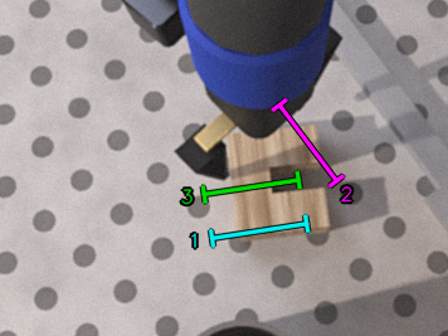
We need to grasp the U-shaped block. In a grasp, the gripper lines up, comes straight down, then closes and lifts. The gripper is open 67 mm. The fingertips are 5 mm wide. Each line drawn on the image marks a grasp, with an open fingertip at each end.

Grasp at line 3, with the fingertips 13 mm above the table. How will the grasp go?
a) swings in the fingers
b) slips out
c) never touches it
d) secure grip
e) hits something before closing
d
